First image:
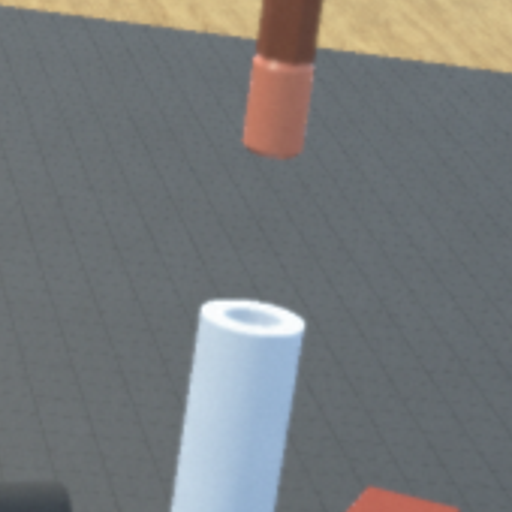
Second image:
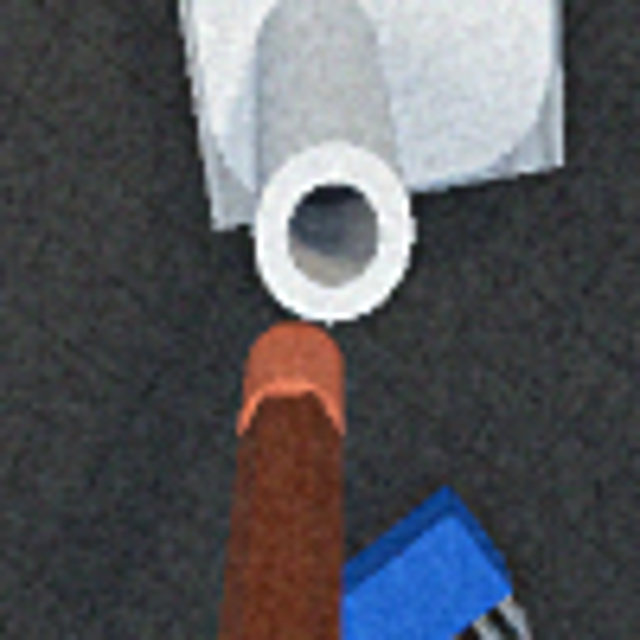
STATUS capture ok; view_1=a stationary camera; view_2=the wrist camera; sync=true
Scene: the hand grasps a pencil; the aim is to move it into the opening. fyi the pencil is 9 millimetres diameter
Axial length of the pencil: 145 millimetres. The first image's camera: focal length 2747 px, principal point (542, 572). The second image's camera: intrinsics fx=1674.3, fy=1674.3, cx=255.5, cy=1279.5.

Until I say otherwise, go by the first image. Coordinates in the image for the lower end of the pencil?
(271, 151)
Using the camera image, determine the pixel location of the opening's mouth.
(252, 317)
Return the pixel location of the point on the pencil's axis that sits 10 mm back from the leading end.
(280, 87)
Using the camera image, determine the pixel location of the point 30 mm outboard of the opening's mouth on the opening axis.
(281, 130)
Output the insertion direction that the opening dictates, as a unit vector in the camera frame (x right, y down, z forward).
[-0.19, 0.91, 0.36]
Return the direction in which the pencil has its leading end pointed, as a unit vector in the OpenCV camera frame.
[-0.17, 0.90, 0.40]
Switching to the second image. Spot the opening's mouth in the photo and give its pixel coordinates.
(333, 235)
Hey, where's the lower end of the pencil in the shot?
(294, 370)
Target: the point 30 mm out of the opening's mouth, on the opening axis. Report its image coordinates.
(343, 349)
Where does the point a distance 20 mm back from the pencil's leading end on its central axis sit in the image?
(289, 468)
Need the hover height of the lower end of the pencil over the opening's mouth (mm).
28
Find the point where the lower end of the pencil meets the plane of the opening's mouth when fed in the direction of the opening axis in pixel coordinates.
(290, 265)
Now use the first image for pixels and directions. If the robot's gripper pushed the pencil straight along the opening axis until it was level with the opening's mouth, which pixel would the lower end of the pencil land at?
(245, 325)
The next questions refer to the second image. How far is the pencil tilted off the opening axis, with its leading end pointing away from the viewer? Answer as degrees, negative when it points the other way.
-1
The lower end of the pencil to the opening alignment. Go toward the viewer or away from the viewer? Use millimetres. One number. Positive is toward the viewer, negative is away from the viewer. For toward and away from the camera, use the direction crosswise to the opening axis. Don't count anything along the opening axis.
2
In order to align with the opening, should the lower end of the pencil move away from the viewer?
no
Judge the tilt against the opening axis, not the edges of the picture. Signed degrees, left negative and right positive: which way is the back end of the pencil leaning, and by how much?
-2°
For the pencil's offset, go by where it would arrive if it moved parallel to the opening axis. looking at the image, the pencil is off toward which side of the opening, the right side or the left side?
the left side
